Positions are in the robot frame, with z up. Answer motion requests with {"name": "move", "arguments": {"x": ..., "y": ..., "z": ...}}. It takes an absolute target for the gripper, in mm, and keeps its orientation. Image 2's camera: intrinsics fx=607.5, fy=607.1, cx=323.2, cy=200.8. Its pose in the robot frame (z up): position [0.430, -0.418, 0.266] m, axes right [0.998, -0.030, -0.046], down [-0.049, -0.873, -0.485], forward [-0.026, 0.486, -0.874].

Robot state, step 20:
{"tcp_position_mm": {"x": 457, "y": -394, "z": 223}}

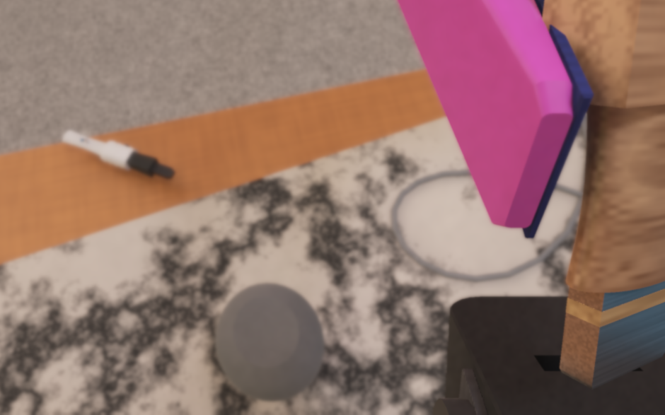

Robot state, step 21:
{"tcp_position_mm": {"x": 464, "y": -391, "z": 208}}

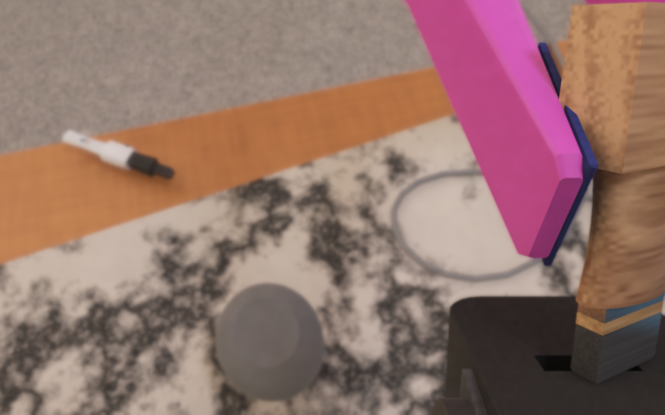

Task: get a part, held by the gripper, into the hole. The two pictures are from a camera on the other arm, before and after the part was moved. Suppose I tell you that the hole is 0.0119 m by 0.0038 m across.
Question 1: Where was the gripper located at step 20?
{"x": 457, "y": -394, "z": 223}
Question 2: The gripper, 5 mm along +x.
{"name": "move", "arguments": {"x": 469, "y": -391, "z": 208}}
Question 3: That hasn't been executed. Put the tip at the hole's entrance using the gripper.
{"name": "move", "arguments": {"x": 461, "y": -391, "z": 207}}
